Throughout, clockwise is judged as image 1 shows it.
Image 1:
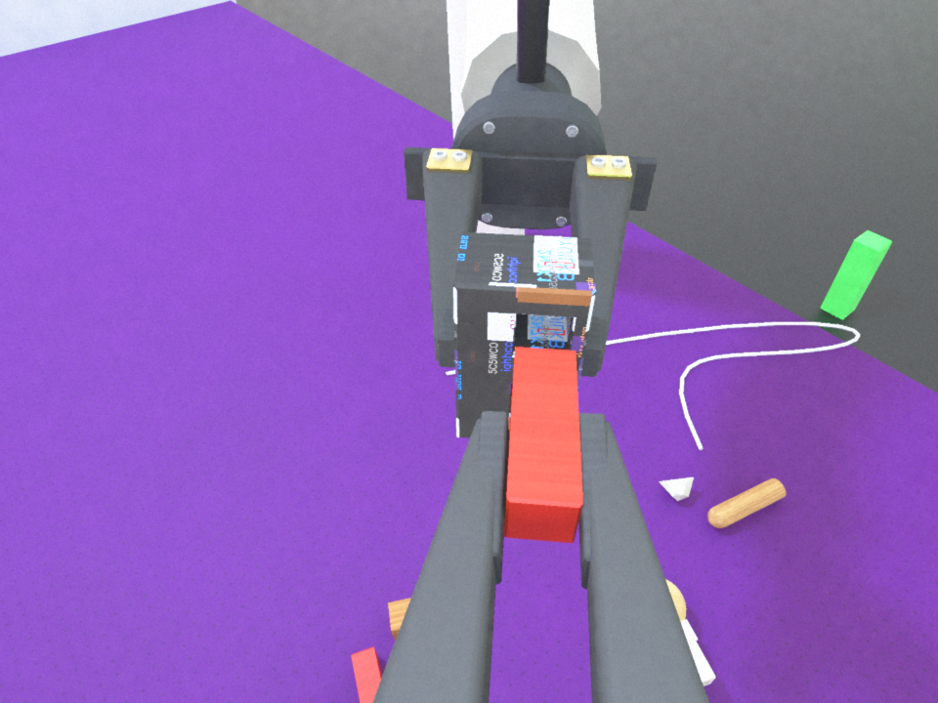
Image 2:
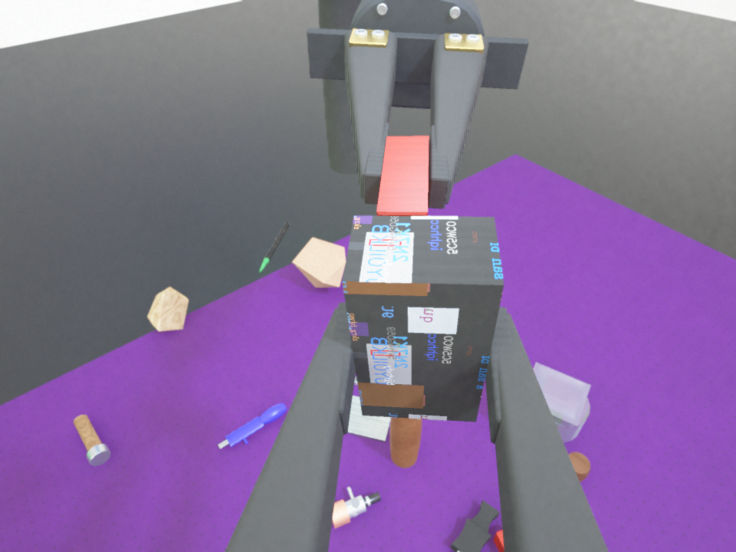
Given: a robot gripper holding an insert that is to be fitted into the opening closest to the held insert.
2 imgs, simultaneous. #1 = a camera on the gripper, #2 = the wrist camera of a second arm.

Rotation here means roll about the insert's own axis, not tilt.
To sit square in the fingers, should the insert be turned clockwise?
No

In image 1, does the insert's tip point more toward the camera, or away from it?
Away
